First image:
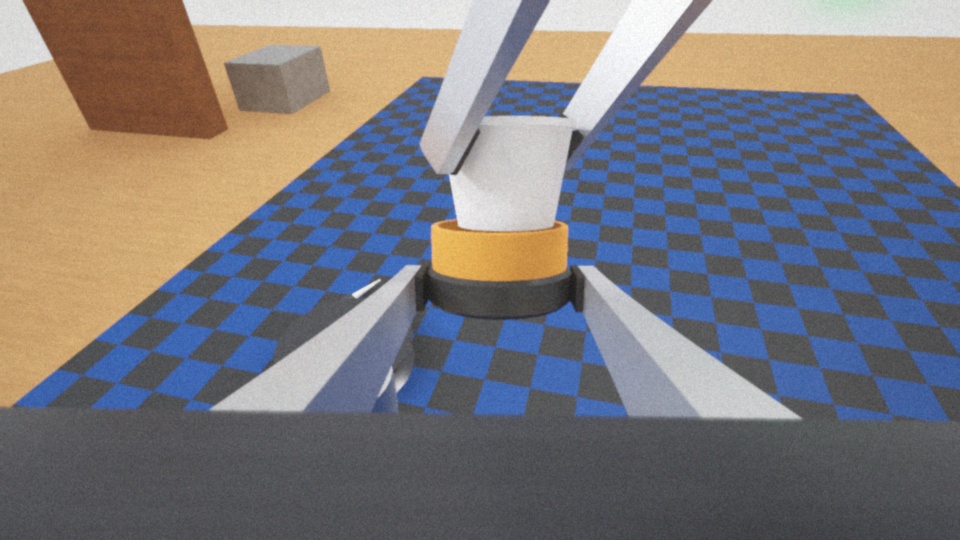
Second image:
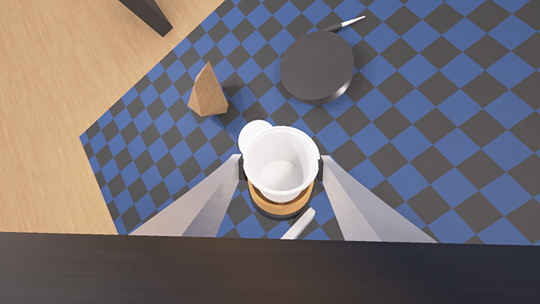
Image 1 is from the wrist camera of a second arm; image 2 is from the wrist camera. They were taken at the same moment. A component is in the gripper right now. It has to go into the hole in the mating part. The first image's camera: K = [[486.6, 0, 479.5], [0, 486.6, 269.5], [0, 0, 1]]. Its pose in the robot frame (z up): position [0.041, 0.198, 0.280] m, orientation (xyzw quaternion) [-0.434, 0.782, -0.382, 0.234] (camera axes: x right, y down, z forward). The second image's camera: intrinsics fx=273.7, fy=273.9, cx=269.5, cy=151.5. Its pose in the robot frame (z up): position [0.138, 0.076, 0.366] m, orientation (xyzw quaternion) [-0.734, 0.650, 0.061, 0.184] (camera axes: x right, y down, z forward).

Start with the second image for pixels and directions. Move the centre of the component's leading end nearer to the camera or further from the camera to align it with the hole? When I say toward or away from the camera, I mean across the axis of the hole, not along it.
Further
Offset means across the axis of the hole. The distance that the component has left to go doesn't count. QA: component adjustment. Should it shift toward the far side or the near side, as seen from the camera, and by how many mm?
Far side, 2.9 mm
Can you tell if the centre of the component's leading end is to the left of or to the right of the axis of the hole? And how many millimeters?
0.0 mm
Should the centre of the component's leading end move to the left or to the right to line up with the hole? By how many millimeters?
0.0 mm
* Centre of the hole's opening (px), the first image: (499, 224)
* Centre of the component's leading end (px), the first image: (505, 224)
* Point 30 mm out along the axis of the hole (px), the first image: (499, 123)
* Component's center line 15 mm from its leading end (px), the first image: (506, 174)
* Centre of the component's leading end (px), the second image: (280, 180)
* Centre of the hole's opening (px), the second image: (280, 176)
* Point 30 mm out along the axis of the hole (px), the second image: (281, 153)
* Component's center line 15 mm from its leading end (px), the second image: (280, 170)
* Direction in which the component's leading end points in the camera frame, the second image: [0.03, 0.49, 0.87]
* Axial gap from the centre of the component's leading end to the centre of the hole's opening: 0.2 mm
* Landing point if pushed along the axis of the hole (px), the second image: (280, 180)
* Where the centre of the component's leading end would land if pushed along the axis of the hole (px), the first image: (505, 225)
